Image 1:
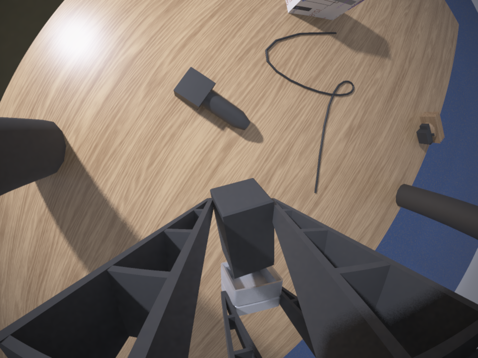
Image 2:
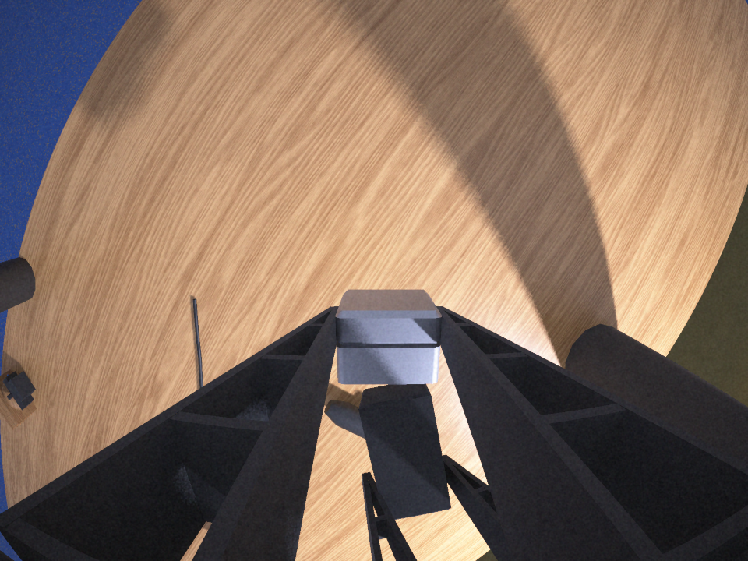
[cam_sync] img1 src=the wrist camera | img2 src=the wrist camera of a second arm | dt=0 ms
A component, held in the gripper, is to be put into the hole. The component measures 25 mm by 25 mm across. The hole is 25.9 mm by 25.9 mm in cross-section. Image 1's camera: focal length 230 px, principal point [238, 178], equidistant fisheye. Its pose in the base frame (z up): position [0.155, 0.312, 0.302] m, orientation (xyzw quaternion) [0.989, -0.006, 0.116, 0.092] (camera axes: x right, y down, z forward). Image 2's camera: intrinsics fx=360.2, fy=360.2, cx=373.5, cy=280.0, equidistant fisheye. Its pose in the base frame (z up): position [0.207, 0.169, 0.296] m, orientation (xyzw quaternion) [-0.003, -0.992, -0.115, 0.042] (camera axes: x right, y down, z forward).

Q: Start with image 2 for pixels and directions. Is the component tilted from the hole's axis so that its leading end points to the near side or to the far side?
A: far side
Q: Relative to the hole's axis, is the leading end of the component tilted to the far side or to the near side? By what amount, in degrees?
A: far side, 14.1°
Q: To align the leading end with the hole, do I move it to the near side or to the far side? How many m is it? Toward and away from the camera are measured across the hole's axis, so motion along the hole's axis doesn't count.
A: 0.000 m
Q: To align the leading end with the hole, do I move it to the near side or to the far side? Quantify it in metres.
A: 0.000 m
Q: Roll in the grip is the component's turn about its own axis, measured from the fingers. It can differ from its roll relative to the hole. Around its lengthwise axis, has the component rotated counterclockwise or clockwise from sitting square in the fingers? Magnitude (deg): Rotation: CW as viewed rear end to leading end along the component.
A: counterclockwise, 18.2°
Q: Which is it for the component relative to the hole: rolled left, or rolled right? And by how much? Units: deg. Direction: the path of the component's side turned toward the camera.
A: left, 0.5°
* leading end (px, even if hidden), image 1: [247, 258]
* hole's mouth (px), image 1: [250, 271]
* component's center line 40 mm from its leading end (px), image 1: [241, 208]
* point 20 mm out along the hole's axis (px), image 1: [251, 245]
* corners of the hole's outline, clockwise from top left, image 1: [225, 264], [261, 258], [277, 278], [237, 287]
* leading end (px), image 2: [393, 390]
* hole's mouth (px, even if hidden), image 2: [386, 363]
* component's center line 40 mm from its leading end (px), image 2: [412, 482]
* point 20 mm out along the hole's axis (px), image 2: [385, 410]
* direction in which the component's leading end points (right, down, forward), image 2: [-0.20, -0.98, 0.06]
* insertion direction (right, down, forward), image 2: [0.00, -0.98, -0.20]
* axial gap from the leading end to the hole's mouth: 0.011 m
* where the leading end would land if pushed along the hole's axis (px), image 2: [394, 363]
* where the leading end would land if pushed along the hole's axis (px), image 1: [246, 272]
